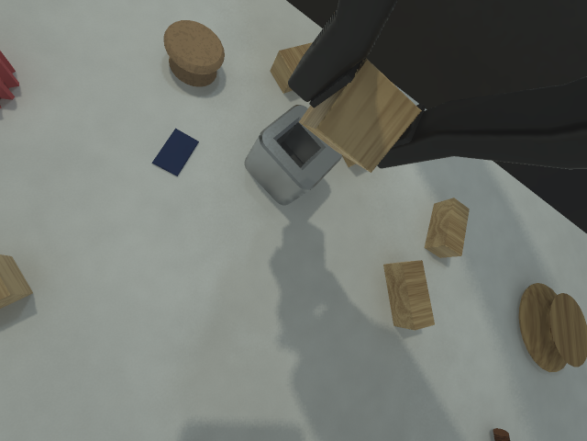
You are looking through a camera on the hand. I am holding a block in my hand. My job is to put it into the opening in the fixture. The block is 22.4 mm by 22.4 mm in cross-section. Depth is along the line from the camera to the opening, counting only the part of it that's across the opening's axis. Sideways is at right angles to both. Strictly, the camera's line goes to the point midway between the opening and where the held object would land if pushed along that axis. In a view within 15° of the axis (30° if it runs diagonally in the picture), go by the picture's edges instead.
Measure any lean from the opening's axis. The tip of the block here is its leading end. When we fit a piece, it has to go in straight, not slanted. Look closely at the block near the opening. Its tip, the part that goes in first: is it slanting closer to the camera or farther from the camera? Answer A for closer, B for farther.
B
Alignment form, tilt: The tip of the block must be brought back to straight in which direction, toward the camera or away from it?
The tip must be brought back 38° toward the camera.
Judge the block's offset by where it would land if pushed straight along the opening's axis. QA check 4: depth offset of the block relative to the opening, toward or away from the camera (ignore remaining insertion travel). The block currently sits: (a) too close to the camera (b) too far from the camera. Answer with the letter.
a
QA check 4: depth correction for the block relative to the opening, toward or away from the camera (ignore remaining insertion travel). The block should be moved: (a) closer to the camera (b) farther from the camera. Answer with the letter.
b
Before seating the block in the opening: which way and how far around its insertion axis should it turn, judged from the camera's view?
clockwise 15°
